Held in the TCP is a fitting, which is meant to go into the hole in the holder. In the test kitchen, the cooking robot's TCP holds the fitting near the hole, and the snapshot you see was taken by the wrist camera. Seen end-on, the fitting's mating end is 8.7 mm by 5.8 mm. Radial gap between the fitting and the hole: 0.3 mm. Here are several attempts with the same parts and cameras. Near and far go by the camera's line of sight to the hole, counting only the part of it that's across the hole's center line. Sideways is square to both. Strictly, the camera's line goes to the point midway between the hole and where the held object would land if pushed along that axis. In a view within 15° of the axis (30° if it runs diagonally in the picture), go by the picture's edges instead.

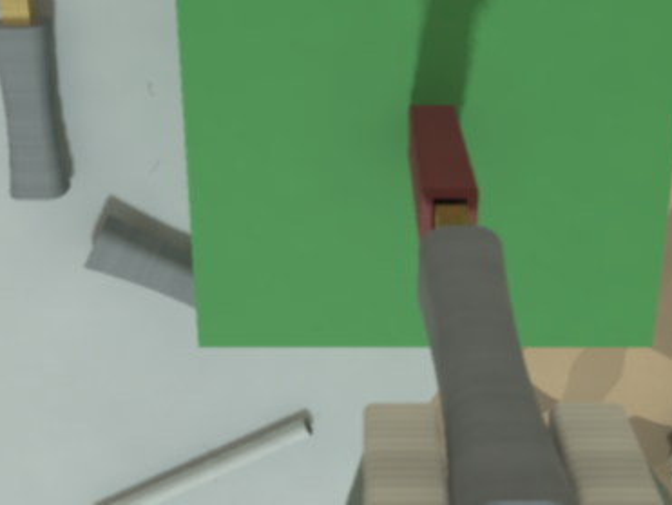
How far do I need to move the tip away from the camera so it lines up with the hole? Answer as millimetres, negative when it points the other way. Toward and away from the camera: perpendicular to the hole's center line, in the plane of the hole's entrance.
0.0
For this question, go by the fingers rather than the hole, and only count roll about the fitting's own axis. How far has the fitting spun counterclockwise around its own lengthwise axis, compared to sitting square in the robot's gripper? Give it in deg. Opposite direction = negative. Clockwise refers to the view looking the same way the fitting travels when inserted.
0.0

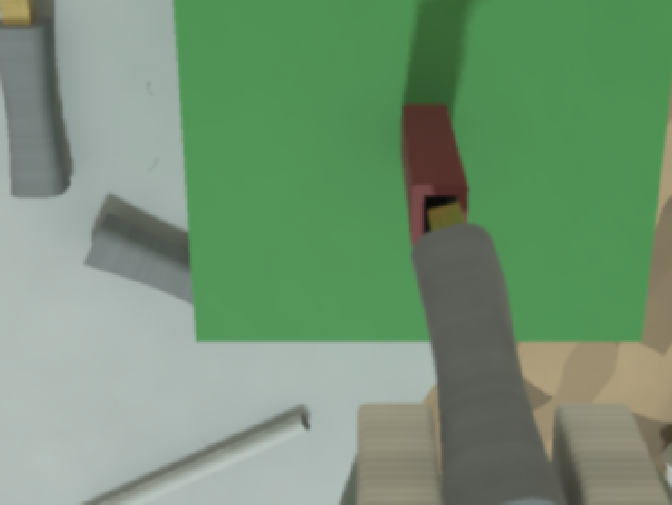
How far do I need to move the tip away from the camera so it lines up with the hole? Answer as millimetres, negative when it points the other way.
1.0
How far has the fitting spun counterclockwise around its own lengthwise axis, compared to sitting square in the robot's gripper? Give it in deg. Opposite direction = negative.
17.7

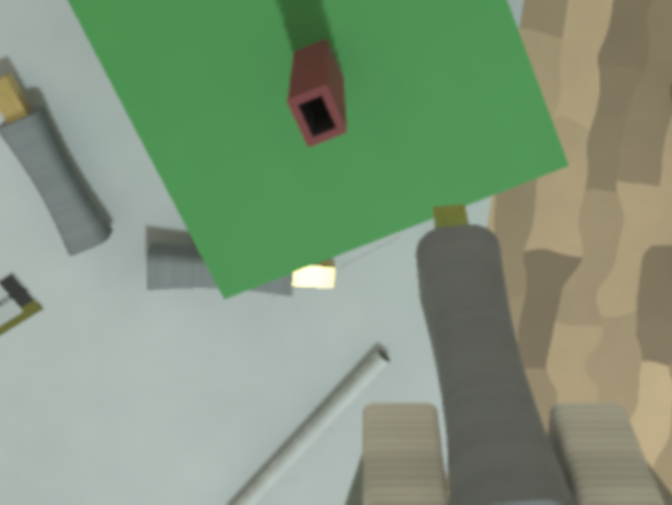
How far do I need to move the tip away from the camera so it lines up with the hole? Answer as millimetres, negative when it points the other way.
-4.1
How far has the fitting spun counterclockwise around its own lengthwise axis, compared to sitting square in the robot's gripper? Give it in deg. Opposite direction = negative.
5.7

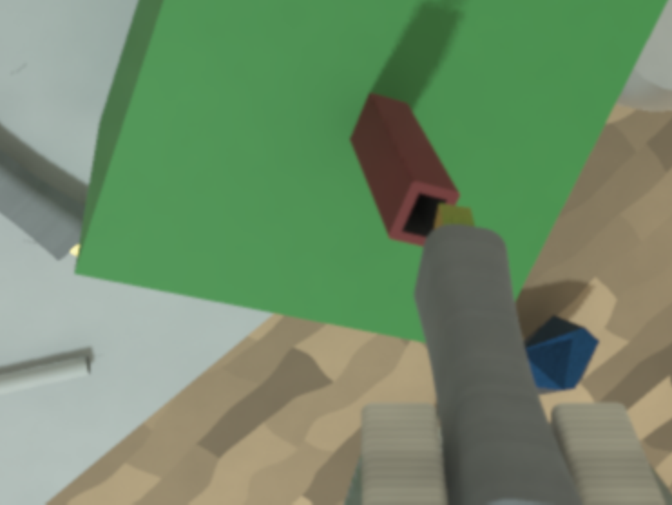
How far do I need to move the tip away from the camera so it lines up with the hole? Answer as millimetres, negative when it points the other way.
3.5
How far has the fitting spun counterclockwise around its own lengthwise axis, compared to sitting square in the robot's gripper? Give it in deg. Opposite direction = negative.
-8.9

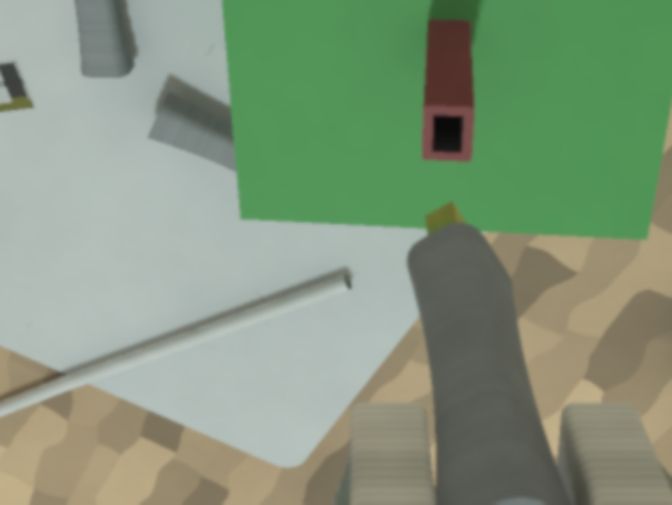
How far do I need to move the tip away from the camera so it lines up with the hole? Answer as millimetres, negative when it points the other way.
-2.7
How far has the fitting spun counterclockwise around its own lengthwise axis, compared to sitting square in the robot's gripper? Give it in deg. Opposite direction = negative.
31.7

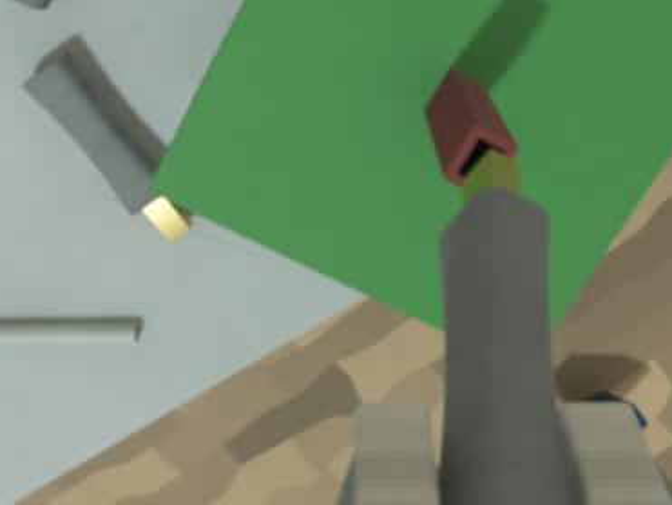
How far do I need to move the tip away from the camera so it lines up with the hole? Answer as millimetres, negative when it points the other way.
8.0
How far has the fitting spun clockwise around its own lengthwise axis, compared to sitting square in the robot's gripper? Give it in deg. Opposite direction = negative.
30.6
